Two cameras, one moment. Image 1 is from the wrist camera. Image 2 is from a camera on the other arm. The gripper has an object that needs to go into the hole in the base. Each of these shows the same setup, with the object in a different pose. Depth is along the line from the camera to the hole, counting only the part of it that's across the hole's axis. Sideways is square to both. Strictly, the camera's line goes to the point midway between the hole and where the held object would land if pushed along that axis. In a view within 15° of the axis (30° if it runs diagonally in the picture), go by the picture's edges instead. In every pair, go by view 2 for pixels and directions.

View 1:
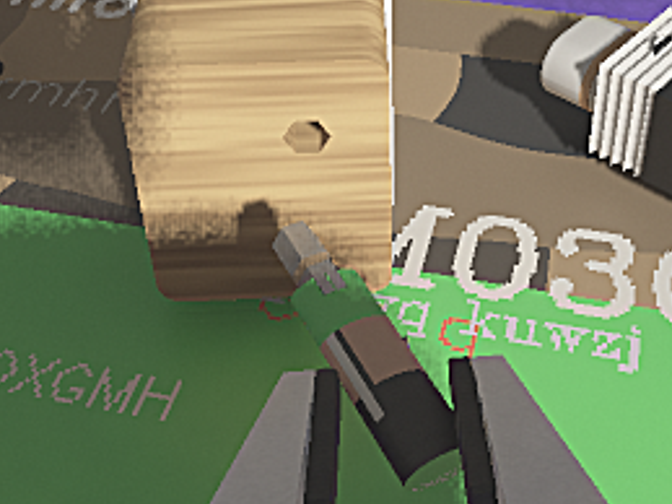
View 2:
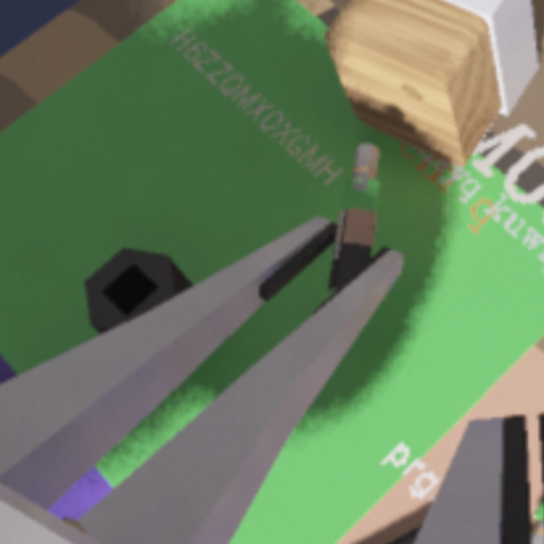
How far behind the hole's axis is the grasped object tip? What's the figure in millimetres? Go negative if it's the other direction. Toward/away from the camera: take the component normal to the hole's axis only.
1.4

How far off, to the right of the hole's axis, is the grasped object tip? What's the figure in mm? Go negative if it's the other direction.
-1.1

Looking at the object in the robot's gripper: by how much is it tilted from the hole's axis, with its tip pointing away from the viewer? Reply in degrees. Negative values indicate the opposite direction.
11

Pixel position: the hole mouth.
(412, 92)

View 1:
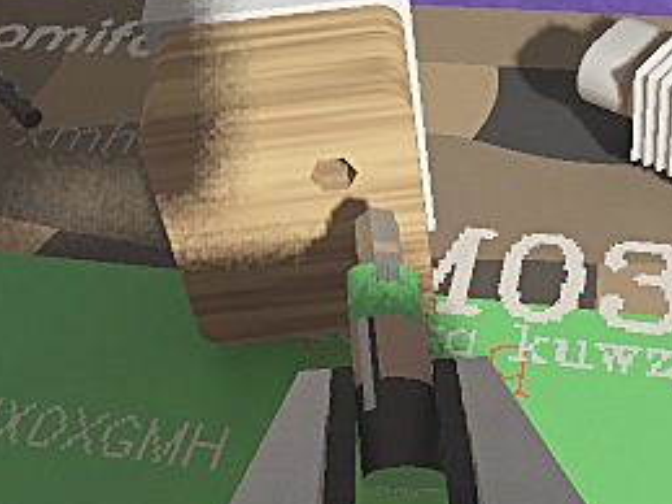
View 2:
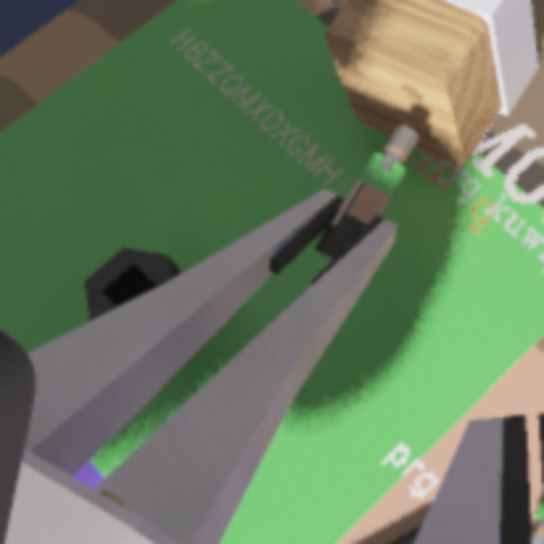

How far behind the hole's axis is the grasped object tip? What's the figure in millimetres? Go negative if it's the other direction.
-2.7

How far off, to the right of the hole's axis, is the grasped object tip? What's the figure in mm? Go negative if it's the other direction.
4.7

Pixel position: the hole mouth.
(412, 92)

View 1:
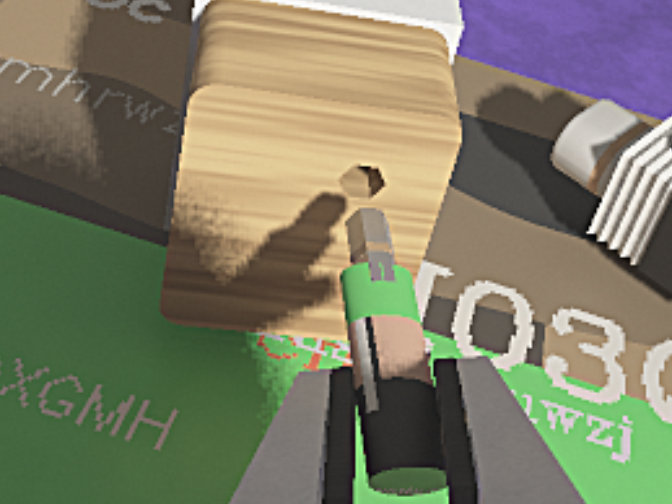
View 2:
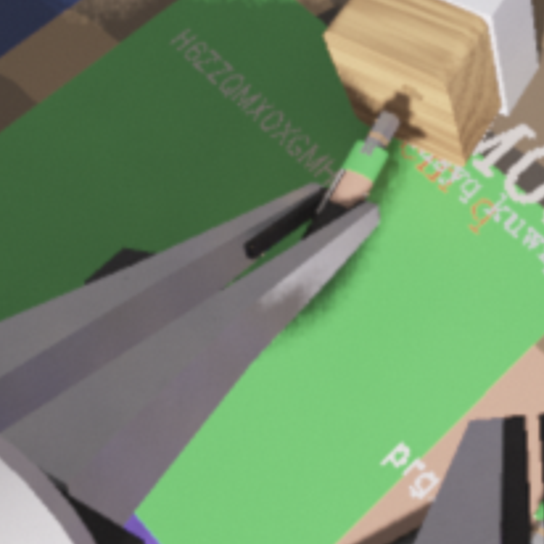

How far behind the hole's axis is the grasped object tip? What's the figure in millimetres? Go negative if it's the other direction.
-1.7

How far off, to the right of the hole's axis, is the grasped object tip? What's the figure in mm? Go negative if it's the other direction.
-0.9

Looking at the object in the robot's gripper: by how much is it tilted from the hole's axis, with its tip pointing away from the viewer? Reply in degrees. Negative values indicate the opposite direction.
2

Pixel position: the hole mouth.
(412, 92)

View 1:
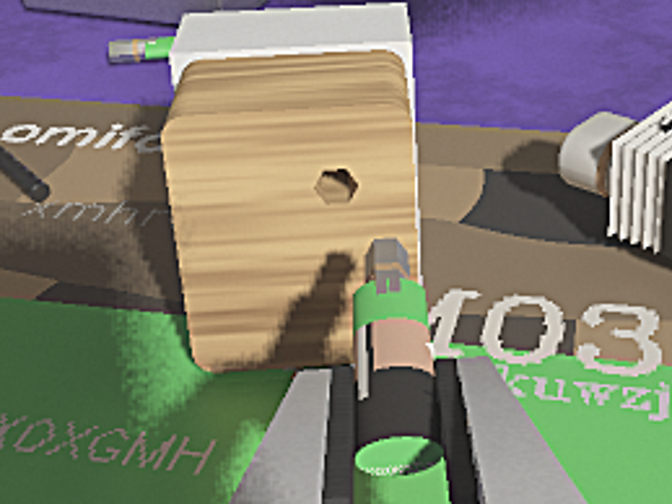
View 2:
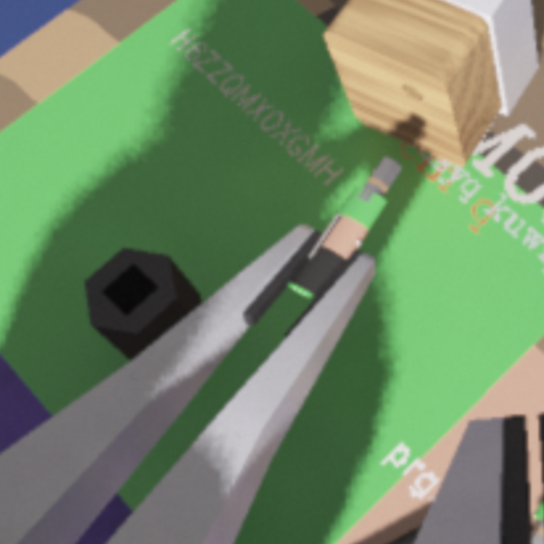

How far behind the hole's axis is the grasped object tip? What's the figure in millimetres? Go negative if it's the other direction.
-3.4

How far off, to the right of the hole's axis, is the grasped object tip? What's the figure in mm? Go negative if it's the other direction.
5.7

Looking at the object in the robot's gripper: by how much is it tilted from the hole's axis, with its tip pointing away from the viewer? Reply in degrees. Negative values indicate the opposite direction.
0

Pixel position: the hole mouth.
(412, 92)

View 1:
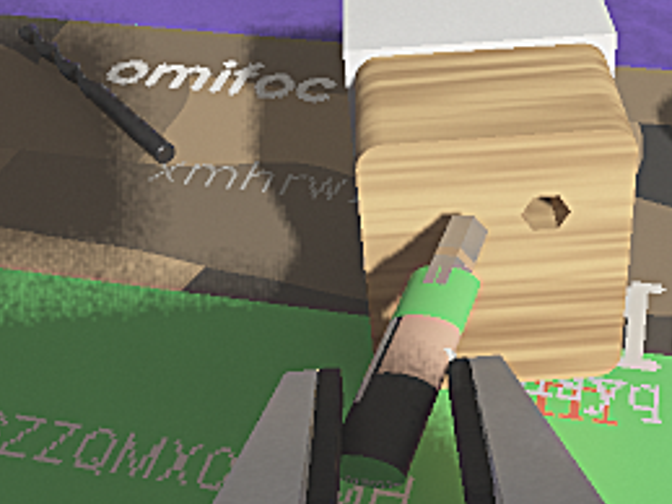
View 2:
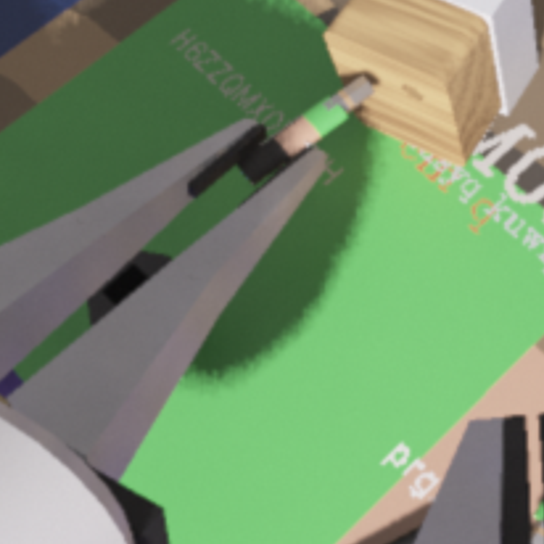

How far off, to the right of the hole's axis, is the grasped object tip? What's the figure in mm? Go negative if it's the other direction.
-9.9

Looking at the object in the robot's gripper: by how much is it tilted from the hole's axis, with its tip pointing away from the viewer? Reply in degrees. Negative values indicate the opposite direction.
-11

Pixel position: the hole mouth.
(412, 92)

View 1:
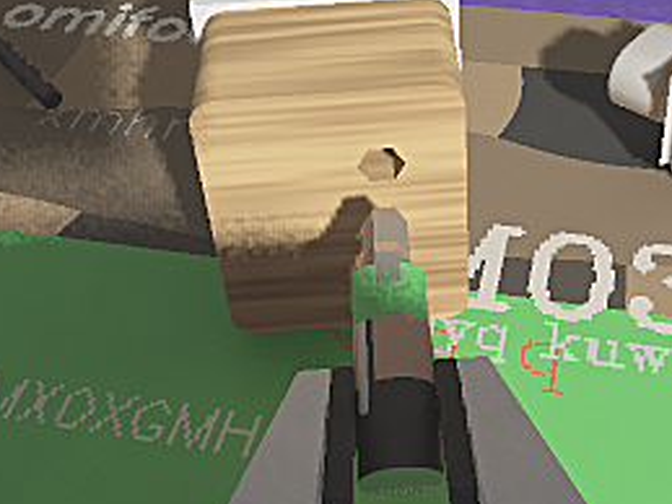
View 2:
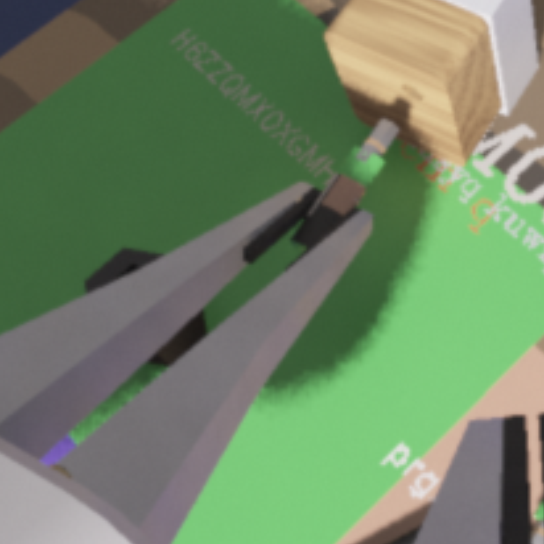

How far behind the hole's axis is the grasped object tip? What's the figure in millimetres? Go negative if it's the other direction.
0.0

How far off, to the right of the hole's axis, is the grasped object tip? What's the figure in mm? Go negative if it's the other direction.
0.0

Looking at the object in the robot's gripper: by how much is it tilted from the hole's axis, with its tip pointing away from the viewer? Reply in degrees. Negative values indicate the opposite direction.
0

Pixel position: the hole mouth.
(412, 92)
